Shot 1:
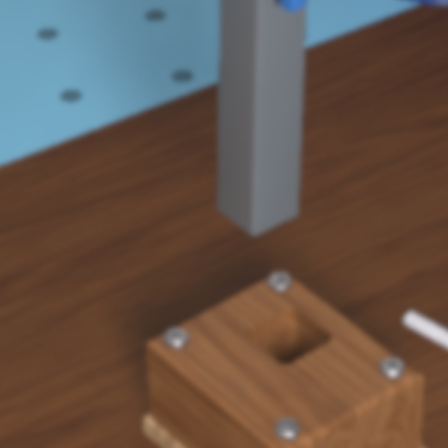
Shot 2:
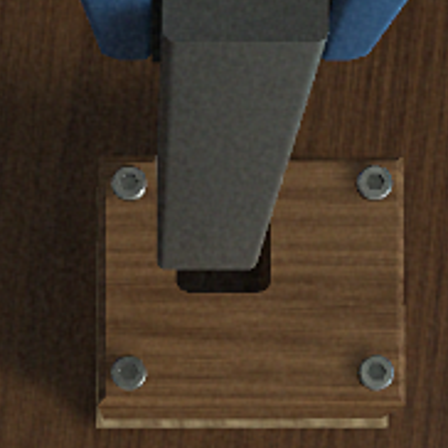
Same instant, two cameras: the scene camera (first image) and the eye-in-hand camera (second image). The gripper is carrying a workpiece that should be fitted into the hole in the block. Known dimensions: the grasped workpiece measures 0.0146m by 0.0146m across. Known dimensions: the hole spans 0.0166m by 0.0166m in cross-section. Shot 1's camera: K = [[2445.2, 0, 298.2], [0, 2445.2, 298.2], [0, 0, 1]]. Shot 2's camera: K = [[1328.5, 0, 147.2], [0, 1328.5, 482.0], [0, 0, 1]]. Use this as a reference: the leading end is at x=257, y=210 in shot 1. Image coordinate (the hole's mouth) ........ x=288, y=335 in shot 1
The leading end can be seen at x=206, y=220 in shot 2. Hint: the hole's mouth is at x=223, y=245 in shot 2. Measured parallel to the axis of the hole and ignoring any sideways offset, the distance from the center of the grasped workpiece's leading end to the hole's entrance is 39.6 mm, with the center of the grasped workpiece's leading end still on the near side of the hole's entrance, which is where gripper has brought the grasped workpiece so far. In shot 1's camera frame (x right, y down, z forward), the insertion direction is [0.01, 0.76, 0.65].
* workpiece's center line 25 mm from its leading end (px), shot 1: x=259, y=124
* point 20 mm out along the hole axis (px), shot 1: x=287, y=274
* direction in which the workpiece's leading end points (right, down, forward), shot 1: [-0.03, 0.78, 0.62]
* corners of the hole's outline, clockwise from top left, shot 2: x=176, y=198, x=270, y=198, x=271, y=292, x=176, y=292
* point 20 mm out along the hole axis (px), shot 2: x=230, y=217
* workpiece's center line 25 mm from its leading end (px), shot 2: x=215, y=162
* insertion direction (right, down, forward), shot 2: [0.00, 0.05, 1.00]
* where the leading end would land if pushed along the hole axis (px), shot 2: x=197, y=275
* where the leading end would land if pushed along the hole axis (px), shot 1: x=260, y=335

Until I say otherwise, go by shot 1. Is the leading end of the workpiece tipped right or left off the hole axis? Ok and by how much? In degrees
left, 2 degrees

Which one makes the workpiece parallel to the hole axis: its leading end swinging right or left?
right

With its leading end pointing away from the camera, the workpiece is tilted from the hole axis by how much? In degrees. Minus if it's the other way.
-2

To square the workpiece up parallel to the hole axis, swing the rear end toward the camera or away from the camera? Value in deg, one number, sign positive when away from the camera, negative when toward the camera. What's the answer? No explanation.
-2
